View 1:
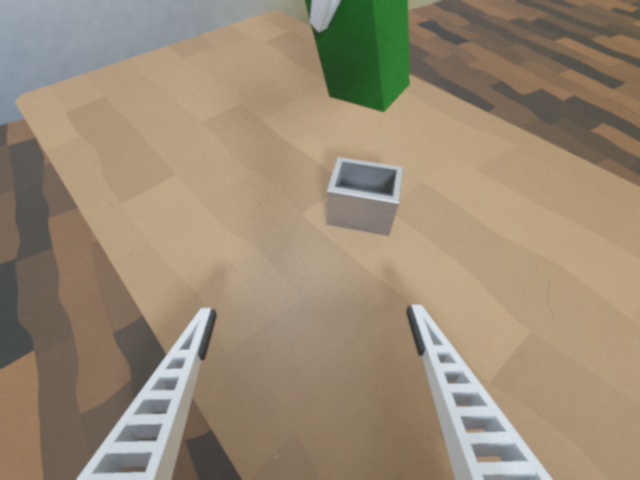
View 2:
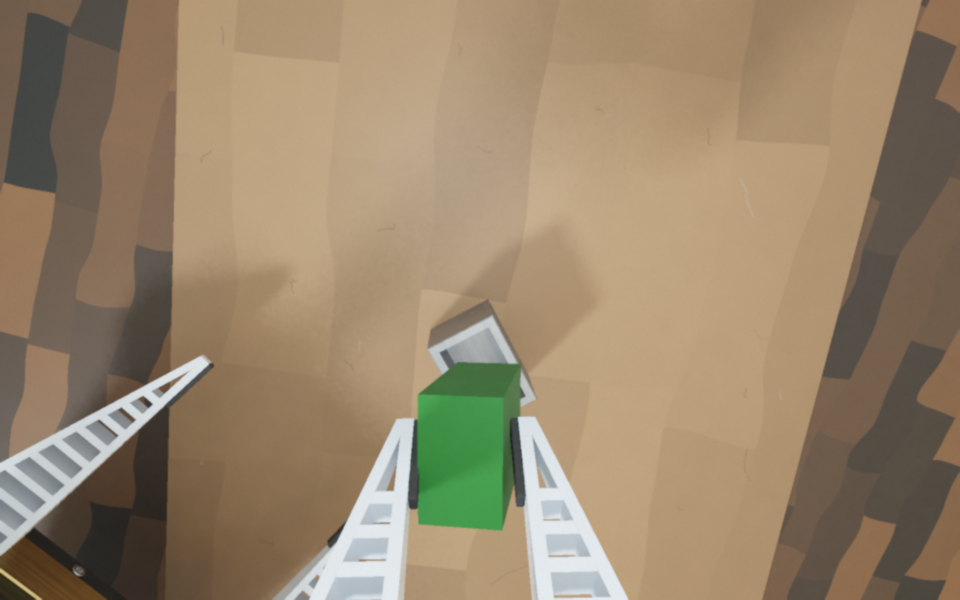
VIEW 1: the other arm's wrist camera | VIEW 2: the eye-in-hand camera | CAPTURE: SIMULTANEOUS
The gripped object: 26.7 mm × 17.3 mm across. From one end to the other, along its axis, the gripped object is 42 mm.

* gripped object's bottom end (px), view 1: (368,91)
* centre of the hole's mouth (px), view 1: (366,178)
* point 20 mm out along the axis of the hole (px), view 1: (371,145)
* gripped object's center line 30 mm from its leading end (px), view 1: (356,6)
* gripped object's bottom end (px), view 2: (488,411)
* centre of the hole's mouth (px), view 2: (483,374)
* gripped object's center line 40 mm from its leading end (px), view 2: (461,459)
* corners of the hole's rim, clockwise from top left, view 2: (439,352), (488,326), (526,396), (477,420)
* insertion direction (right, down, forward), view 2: [-0.04, -0.21, 0.98]
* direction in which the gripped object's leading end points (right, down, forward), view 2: [0.15, -0.05, 0.99]
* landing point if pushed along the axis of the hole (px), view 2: (481,361)
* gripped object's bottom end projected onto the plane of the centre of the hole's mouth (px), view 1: (357,174)
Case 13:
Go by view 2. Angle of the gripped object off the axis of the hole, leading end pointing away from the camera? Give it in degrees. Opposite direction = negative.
11
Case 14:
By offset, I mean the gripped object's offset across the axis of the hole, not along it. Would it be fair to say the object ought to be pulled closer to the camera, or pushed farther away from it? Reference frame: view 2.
pushed
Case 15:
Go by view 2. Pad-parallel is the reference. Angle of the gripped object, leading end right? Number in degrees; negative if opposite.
10
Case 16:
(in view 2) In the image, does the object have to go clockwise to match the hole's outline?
No.
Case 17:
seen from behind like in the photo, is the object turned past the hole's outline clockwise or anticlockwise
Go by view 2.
clockwise
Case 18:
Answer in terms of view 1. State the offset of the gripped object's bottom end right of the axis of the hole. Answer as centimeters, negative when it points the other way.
-0.46
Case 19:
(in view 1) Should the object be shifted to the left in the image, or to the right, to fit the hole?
It should be shifted to the right.
